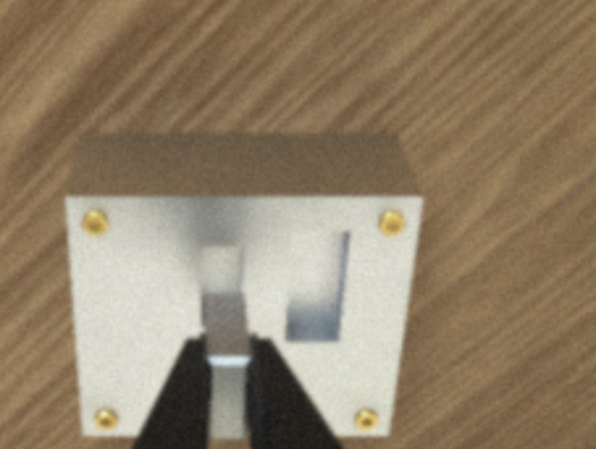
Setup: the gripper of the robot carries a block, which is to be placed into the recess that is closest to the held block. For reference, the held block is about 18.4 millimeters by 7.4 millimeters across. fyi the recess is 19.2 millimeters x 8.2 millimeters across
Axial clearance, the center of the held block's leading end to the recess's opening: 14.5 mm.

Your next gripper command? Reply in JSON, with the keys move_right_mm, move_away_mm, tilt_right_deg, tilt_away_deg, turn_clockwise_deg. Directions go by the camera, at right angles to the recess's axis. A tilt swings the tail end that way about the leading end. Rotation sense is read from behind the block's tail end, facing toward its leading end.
{"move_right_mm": 0.0, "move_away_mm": -0.2, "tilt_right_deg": 0, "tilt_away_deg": 0, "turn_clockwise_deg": 0}
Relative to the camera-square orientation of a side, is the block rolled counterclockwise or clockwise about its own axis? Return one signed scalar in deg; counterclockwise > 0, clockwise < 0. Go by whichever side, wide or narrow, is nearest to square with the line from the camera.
-4
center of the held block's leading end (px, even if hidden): x=224, y=331
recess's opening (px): x=221, y=288
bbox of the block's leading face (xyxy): [208, 294, 239, 365]
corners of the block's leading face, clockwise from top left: x=210, y=294, x=239, y=294, x=237, y=365, x=208, y=365
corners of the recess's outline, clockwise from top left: x=201, y=247, x=243, y=247, x=240, y=327, x=200, y=327
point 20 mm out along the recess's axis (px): x=224, y=347
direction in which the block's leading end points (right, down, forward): [0.00, -0.55, 0.84]
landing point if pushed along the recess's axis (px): x=221, y=289
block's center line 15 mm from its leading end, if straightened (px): x=226, y=380
